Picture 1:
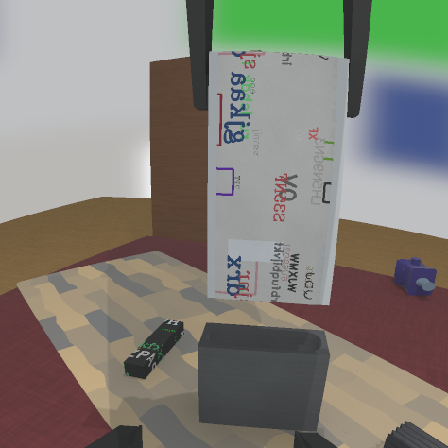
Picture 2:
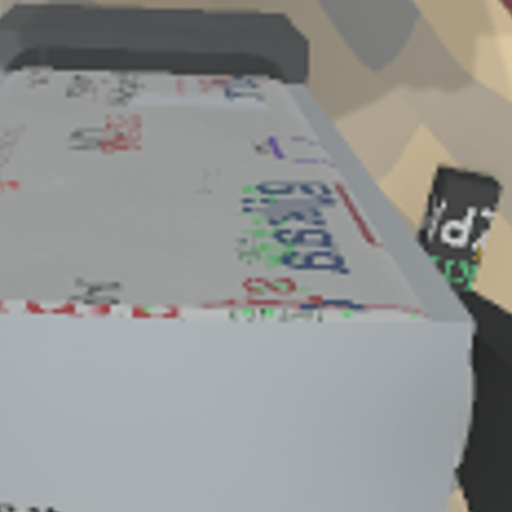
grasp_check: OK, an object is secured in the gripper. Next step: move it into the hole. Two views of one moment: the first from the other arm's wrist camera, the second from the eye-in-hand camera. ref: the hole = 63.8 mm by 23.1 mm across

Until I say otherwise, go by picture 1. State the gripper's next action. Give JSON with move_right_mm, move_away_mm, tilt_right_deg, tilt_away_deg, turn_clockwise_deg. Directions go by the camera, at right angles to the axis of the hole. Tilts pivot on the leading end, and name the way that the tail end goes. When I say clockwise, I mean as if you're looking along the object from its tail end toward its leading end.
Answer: {"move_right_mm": 0.0, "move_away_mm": 0.0, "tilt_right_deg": 0, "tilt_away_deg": 0, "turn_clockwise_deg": 0}
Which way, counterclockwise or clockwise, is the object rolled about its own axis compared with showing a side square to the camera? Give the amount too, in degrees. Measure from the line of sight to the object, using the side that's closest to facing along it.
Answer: 0°
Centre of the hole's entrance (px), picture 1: (264, 338)
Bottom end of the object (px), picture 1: (267, 293)
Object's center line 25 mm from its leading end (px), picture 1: (270, 248)
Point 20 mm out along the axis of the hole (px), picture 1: (266, 305)
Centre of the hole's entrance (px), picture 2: (145, 102)
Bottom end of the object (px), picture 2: (144, 129)
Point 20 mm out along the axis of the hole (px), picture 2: (145, 122)
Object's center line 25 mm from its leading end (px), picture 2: (143, 161)
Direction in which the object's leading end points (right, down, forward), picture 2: [0.00, -0.14, 0.99]
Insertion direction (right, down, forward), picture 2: [0.00, -0.14, 0.99]
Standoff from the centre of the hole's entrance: 26.5 mm
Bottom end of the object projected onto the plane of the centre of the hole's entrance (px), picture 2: (145, 102)
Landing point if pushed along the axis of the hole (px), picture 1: (264, 338)
